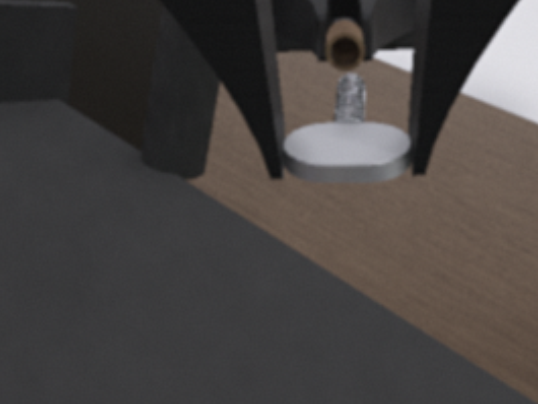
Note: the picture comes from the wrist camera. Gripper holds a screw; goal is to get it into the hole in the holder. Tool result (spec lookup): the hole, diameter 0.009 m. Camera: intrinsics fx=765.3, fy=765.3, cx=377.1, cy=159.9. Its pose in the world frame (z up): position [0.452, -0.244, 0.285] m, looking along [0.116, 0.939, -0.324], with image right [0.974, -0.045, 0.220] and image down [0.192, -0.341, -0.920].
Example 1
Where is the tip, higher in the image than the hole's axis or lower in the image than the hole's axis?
Lower

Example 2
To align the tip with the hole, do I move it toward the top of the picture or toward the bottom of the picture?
Up

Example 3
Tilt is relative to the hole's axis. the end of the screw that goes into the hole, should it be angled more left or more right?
left

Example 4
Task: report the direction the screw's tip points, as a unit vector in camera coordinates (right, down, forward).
[-0.01, -0.48, 0.87]

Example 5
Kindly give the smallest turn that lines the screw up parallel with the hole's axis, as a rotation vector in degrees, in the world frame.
[-9, 0, 0]

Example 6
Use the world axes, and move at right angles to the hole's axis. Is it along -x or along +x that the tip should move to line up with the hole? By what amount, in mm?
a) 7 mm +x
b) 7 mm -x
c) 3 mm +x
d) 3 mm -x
d

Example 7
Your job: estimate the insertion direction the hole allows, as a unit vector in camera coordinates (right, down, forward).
[-0.04, -0.34, 0.94]

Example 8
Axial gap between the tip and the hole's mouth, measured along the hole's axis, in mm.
Hard to tell from nearly end-on: roughly 6 to 30 mm. A side view would help.

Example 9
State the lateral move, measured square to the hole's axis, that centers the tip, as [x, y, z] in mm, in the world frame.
[-2.9, 0.0, 6.0]

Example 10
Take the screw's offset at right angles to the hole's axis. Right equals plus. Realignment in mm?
-2 mm

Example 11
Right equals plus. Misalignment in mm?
2 mm

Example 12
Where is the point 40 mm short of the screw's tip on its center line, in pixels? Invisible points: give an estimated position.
x=347, y=154

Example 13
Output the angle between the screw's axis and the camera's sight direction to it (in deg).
23 degrees

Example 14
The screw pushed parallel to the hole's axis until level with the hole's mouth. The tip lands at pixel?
x=350, y=73

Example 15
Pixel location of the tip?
x=351, y=86

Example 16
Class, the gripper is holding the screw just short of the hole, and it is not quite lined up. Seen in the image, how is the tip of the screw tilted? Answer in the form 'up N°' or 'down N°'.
up 9°

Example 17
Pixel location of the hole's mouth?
x=345, y=52
